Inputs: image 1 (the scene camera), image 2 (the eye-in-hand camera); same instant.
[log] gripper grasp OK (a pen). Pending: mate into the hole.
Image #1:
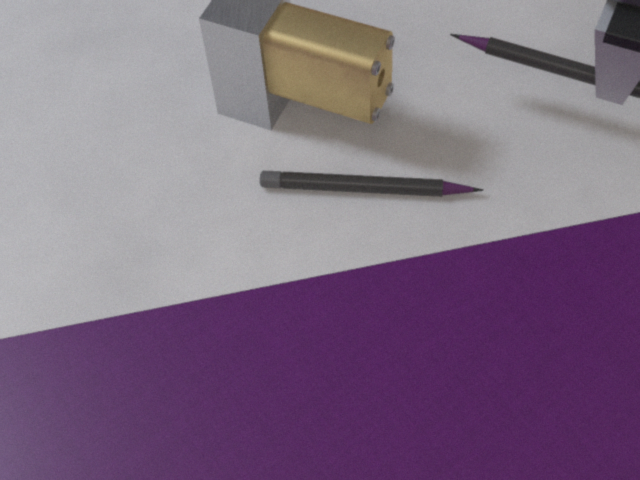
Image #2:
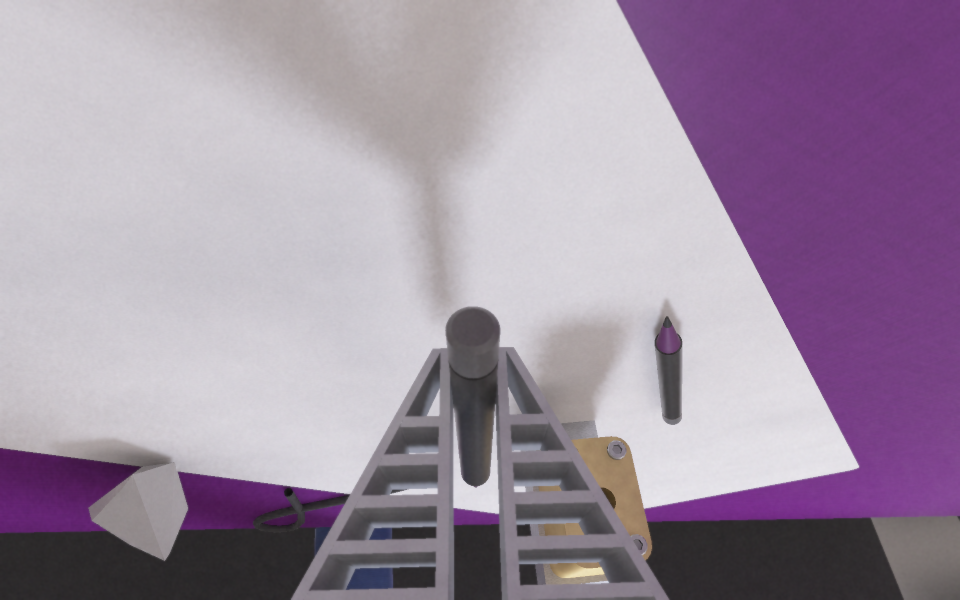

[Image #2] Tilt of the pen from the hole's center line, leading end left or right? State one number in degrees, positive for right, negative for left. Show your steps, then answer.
Leading end at [475, 486]
50 mm back along its center line: [475, 440]
If it were straight, that would be at [477, 445]
The difference has a component of 2.2 px left
At about 4.07 px/mm, that's 2.2 / 4.07 = 0.5 mm
Its tail end leans asin(0.5 / 50) = 1° that way, so its leading end points right
So: 1
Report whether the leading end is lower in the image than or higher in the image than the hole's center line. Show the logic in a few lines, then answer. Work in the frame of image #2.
Leading end at [475, 486], hole at [602, 501]
Gap along the axis ≈ 19.0 mm
Pushed straight in, it lands at [475, 497]
Its miss has a component of 3.5 px up in the image
Scale that way ≈ 2.98 px/mm
Offset = 3.5 / 2.98 = 1.2 mm
So: Higher
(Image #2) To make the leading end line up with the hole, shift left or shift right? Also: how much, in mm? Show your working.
Leading end at [475, 486], hole at [602, 501]
Gap along the axis ≈ 19.0 mm
Pushed straight in, it lands at [475, 497]
Its miss has a component of 126.8 px left
Scale that way ≈ 2.84 px/mm
Offset = 126.8 / 2.84 = 44.6 mm
So: 44.6 mm right
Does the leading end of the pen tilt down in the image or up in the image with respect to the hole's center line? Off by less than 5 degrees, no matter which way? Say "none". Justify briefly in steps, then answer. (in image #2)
Leading end at [475, 486]
50 mm back along its center line: [475, 440]
If it were straight, that would be at [477, 445]
The difference has a component of 4.8 px up in the image
At about 4.06 px/mm, that's 4.8 / 4.06 = 1.2 mm
Its tail end leans asin(1.2 / 50) = 1° that way, so its leading end points down in the image
So: none
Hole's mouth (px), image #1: [381, 77]
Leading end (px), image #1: [450, 34]
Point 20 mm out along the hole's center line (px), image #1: [420, 89]
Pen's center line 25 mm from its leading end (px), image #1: [498, 48]
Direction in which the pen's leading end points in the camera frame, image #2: [0.00, 0.51, 0.86]
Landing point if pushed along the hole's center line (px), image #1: [414, 24]
